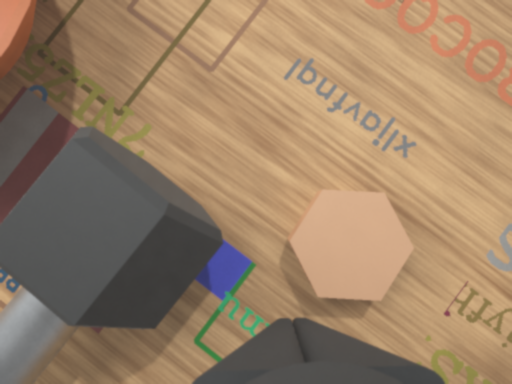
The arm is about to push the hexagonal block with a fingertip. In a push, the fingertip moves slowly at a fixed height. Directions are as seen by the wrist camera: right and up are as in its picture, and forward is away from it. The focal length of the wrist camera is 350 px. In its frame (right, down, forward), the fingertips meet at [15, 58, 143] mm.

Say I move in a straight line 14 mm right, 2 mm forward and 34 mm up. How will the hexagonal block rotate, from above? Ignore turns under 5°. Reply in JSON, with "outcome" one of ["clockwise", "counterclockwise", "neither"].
{"outcome": "clockwise"}

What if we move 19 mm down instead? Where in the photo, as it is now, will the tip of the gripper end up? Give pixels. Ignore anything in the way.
[292, 381]

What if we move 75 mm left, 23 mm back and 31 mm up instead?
[79, 272]
